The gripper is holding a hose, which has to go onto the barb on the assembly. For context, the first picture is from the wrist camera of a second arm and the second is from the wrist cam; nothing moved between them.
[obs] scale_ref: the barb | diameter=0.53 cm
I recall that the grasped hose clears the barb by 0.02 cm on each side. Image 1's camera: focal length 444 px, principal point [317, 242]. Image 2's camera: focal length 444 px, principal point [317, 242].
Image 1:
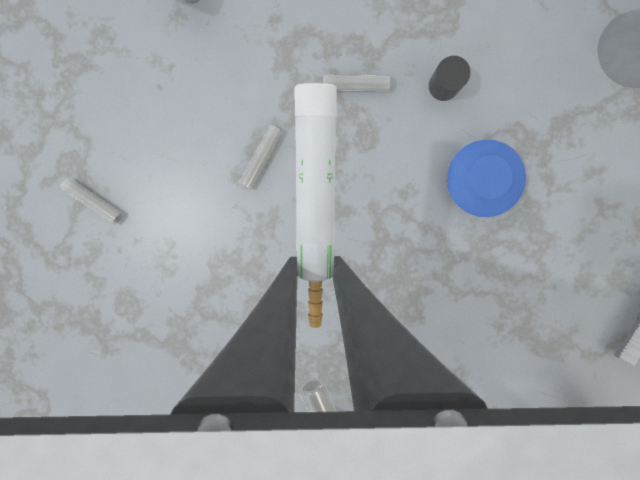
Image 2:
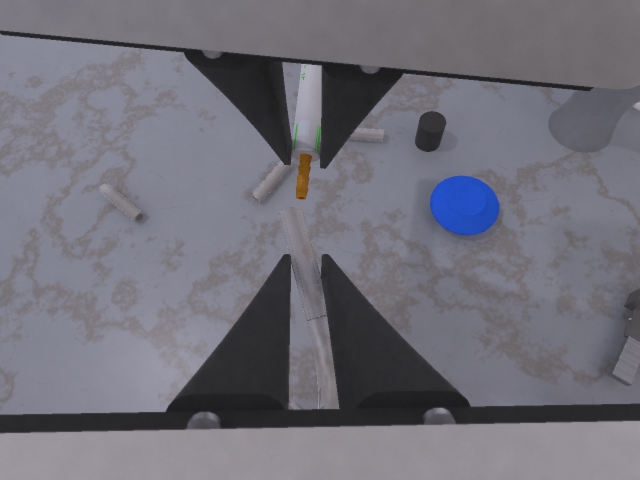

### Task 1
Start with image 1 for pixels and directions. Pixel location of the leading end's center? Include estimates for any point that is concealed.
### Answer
[310, 385]
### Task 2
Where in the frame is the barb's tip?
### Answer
[315, 325]
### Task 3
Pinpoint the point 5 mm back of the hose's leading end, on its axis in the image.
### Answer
[316, 398]
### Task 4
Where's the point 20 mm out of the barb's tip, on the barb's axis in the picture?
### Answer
[315, 376]
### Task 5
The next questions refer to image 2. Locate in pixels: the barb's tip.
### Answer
[300, 197]
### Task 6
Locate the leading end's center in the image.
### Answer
[290, 211]
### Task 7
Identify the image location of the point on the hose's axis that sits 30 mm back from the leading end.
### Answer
[311, 291]
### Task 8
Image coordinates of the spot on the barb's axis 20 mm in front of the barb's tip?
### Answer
[295, 245]
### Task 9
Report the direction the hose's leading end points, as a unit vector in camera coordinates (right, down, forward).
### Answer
[-0.26, -0.94, 0.23]
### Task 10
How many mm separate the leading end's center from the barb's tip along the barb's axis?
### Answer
12.0 mm
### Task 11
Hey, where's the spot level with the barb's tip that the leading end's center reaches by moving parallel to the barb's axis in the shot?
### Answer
[294, 179]
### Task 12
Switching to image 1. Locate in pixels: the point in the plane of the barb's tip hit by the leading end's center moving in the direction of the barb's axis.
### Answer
[310, 351]
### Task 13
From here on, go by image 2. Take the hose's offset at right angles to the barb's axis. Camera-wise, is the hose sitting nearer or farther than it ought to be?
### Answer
nearer
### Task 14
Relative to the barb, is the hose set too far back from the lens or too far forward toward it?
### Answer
Too far forward toward the lens, 19.4 mm.
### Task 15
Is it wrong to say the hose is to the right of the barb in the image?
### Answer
Yes
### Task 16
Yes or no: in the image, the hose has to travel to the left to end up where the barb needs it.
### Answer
No
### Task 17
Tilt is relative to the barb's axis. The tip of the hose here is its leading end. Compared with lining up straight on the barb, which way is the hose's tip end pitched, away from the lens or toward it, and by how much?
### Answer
Away from the lens, 1.9°
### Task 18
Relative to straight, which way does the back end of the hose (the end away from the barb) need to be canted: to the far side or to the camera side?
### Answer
Far side
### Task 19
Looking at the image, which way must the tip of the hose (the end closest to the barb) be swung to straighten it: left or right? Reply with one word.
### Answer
right
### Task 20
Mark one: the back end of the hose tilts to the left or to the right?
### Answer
right
